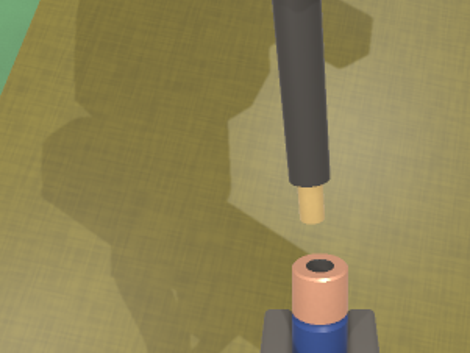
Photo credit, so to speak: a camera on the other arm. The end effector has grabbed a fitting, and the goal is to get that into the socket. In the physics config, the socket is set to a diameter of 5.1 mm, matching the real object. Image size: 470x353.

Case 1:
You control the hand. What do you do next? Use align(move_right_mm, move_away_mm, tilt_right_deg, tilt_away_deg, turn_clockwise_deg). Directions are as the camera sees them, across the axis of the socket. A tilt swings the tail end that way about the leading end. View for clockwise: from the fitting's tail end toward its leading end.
align(1.4, 0.9, 4, 2, 0)
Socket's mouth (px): (320, 265)
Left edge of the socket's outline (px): (306, 265)
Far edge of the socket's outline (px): (319, 259)
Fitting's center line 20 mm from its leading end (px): (304, 112)
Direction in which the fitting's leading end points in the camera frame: [0.07, 0.98, 0.21]
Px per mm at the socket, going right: 5.4
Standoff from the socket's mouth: 9.5 mm
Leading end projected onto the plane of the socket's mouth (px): (312, 267)
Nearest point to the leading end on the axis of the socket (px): (320, 216)
